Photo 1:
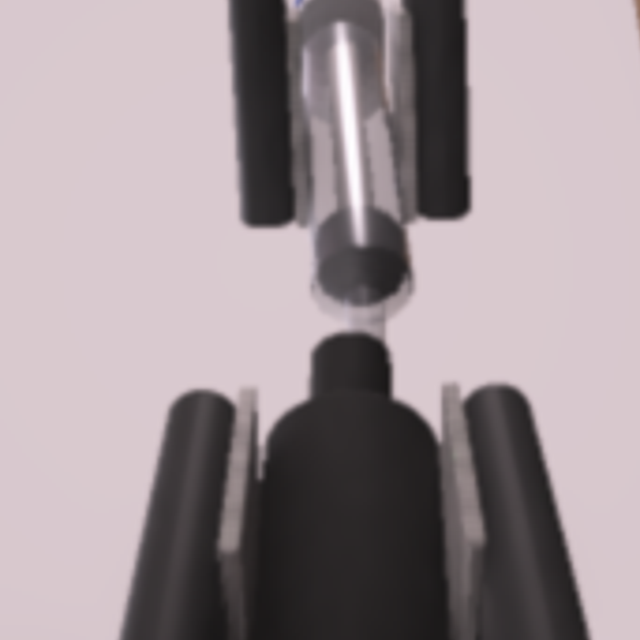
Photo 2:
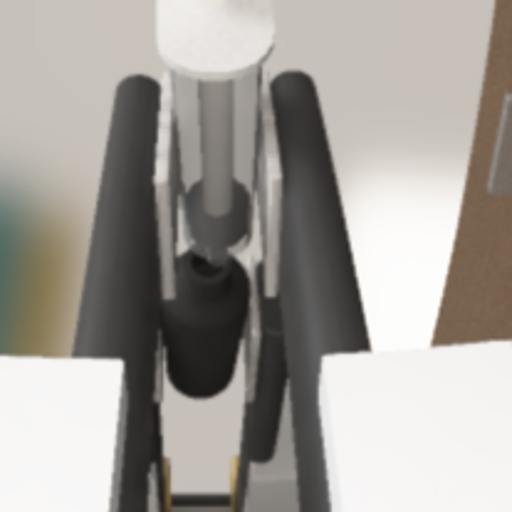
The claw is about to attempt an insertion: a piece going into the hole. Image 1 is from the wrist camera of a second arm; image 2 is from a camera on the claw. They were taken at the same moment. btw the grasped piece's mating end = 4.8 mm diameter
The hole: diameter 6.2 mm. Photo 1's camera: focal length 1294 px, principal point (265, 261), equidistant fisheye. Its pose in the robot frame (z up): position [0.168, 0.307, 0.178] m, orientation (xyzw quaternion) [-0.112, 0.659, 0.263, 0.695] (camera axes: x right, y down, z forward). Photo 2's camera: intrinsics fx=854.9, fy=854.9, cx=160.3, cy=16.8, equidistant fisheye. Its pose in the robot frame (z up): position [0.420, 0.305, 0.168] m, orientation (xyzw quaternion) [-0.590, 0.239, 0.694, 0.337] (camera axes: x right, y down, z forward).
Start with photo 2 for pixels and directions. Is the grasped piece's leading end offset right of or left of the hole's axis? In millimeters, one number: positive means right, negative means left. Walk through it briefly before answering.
Tip at (218, 257), hole at (207, 261)
Gap along the axis ≈ 1.9 mm
Pushed straight in, it lands at (218, 261)
Its miss has a component of 10.4 px right
Scale that way ≈ 5.39 px/mm
Offset = 10.4 / 5.39 = 1.9 mm
Final answer: 1.9
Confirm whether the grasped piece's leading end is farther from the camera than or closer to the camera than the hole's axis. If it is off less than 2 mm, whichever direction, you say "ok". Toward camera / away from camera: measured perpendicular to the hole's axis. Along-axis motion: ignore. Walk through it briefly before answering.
Photo 2: tip at (218, 257), hole at (207, 261)
Photo 1: tip at (368, 348), hole at (350, 360)
Let g be the gap along the axis, d the offset away from photo 2's camera, and s the offset to the right in photo 2
s ≈ 1.9 mm
In photo 2 it looks 0.9 mm out along the axis: 0.39 g + 0.92 d - 0.01 s = 0.9
In photo 1 it looks 1.3 mm out along the axis: 0.71 g - 0.71 d + 0.07 s = 1.3
Solving: g = 1.9 mm, d = 0.2 mm
Final answer: ok
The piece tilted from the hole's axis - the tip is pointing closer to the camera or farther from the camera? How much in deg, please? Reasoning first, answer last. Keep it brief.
Tip at (218, 257)
50 mm back along its center line: (216, 92)
If it were straight, that would be at (231, 110)
The difference has a component of 16.7 px farther from the camera
At about 6.17 px/mm, that's 16.7 / 6.17 = 2.7 mm
Its rear end leans asin(2.7 / 50) = 3° that way, so its tip points closer to the camera
Final answer: Closer, 3°
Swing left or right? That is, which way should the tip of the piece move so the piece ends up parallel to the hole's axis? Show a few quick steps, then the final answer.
Tip at (218, 257)
50 mm back along its center line: (216, 92)
If it were straight, that would be at (231, 110)
The difference has a component of 16.3 px left
At about 7.42 px/mm, that's 16.3 / 7.42 = 2.2 mm
Its rear end leans asin(2.2 / 50) = 3° that way, so its tip points right
Final answer: Left
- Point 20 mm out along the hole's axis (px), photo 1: (349, 244)
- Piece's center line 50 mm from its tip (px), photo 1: (347, 118)
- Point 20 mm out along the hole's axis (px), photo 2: (210, 215)
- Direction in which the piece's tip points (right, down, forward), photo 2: [0.06, 0.68, 0.74]
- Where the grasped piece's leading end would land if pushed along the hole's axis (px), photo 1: (368, 360)
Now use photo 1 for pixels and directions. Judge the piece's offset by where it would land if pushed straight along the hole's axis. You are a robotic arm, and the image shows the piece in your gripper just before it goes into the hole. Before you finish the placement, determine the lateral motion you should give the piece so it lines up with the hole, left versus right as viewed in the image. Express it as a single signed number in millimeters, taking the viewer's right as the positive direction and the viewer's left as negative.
-1.9 mm
